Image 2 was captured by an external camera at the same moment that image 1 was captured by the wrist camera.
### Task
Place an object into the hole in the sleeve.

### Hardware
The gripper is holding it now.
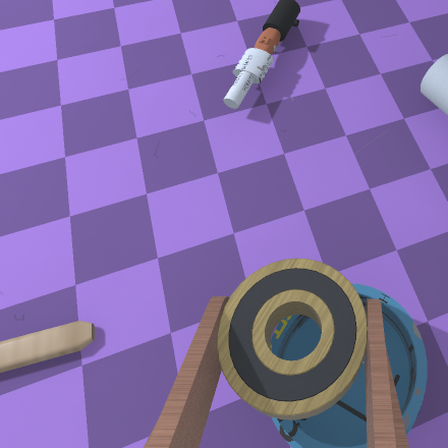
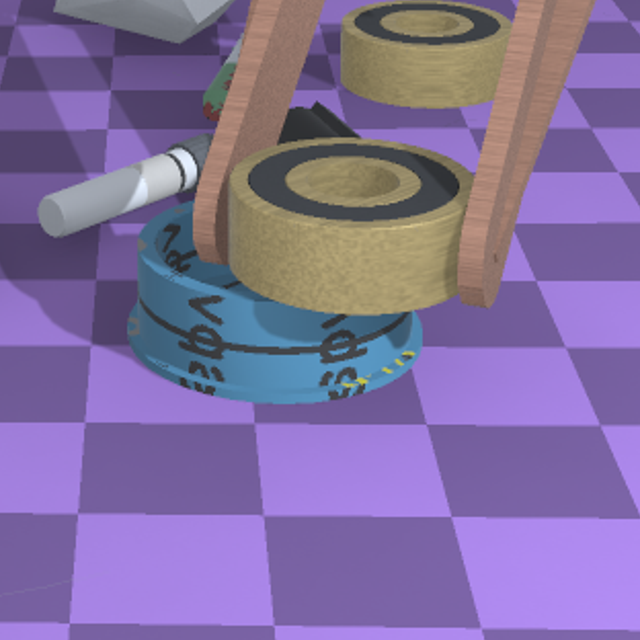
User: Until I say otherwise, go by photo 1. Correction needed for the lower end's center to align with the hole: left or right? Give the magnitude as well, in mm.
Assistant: Right, 16.2 mm
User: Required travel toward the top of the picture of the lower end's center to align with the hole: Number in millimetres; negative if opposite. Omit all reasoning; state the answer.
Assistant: -6.1
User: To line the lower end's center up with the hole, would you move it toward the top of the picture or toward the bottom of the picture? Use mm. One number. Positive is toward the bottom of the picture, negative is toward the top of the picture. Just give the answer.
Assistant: +6.1
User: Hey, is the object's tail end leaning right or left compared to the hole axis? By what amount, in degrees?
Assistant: 0°
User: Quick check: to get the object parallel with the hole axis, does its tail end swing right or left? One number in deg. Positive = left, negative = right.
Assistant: 0
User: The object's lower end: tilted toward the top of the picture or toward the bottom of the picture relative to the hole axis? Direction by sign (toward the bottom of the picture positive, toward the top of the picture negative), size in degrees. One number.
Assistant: 0
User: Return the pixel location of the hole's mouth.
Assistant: (347, 363)
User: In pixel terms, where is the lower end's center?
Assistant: (296, 341)
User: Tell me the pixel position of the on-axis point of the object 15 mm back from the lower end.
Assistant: (293, 330)
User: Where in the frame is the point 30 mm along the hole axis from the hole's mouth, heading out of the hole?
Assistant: (350, 344)
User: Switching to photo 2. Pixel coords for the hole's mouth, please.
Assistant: (274, 242)
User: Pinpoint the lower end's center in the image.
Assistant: (350, 261)
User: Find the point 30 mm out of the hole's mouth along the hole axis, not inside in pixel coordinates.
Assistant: (276, 89)
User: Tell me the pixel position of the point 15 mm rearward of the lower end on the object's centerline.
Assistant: (352, 183)
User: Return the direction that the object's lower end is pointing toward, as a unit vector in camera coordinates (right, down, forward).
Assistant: [0.02, 0.96, 0.29]
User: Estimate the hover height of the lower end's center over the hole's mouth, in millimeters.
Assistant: 1.5 mm
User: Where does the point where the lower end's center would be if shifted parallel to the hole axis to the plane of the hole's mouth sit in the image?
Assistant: (350, 269)
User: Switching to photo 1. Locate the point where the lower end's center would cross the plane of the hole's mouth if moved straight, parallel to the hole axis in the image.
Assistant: (296, 342)
